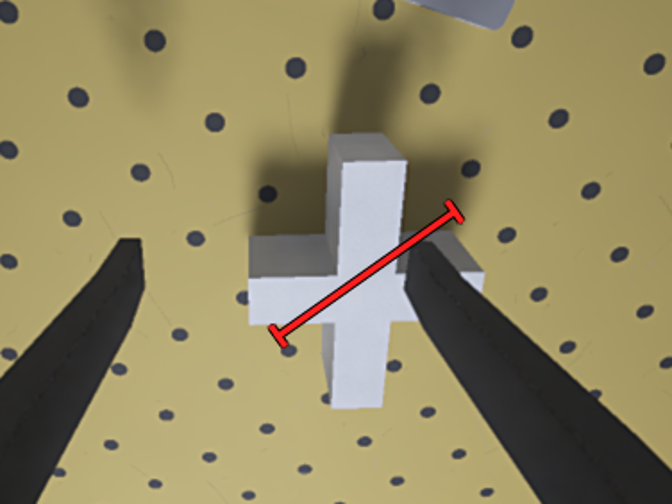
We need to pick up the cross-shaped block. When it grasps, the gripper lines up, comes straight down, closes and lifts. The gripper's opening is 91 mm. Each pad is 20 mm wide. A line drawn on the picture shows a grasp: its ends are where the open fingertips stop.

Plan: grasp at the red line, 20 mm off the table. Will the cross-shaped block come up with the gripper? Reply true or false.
true
